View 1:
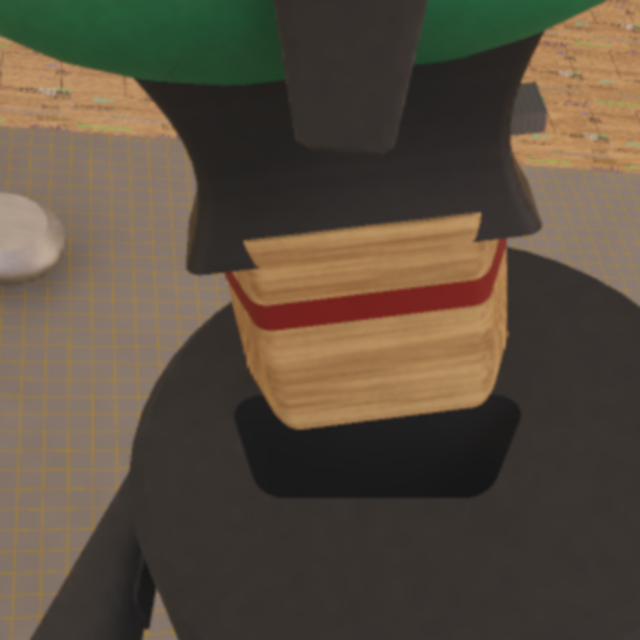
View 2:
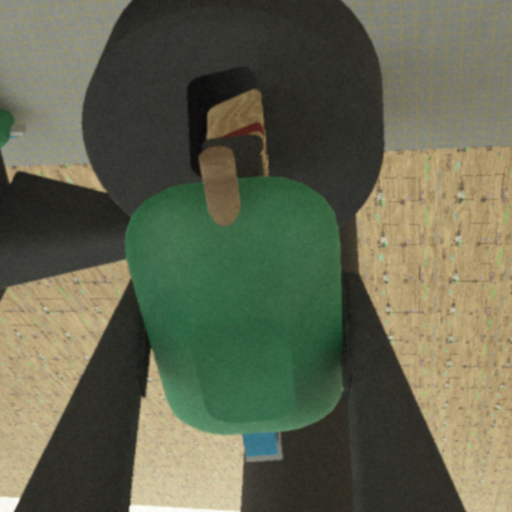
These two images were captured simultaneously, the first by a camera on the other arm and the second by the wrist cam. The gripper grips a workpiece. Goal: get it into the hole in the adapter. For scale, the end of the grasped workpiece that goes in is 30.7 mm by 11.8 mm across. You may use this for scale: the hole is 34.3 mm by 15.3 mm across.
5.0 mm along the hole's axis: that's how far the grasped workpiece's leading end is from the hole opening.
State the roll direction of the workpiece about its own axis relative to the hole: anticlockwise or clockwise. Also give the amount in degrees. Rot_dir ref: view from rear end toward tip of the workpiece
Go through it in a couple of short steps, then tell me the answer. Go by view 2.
Across its tip, its midline runs from (215, 152) to (265, 147)
Matched to the hole, that would run from (215, 149) to (265, 149)
So it's rolled about 7° anticlockwise
So: 7° anticlockwise
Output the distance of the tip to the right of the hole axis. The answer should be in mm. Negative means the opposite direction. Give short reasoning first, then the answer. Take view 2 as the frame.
Tip at (240, 149), hole at (221, 131)
Gap along the axis ≈ 5.0 mm
Pushed straight in, it lands at (242, 136)
Its miss has a component of 21.4 px to the right
Scale that way ≈ 4.37 px/mm
Offset = 21.4 / 4.37 = 4.9 mm
So: 4.9
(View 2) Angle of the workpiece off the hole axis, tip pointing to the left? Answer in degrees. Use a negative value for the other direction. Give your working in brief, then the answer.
Tip at (240, 149)
50 mm back along its center line: (243, 306)
If it were straight, that would be at (211, 316)
The difference has a component of 29.6 px to the right
At about 5.55 px/mm, that's 29.6 / 5.55 = 5.3 mm
Its rear end leans asin(5.3 / 50) = 6° that way, so its tip points to the left
So: 6
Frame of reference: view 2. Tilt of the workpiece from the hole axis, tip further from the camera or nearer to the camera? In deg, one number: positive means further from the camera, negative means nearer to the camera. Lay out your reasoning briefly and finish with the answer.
If it were straight, the workpiece would be seen about 37° from end-on
It's seen about 33° from end-on
Its rear end leans 37 - 33 = 4° nearer to the camera, so its tip points further from the camera
So: 4
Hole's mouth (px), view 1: (376, 444)
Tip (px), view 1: (382, 384)
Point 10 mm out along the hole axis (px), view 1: (372, 388)
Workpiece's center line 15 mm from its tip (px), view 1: (369, 278)
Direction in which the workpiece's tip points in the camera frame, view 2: [-0.02, -0.69, 0.72]
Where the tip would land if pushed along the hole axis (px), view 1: (384, 412)
